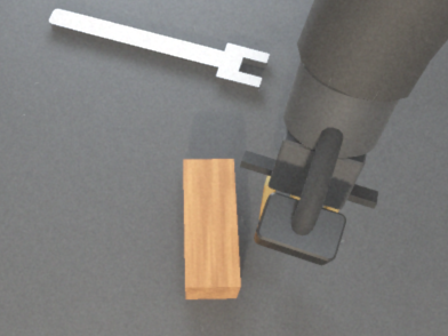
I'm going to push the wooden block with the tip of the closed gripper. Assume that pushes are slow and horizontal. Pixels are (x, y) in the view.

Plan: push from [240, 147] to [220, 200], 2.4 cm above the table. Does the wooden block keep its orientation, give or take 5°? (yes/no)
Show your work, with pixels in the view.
In the view, it goes mostly down.
The center of mass is at [209, 228].
The push's line passes through the center of mass.
Pushing down, through the center of mass, slides it with almost no turn.
Answer: yes
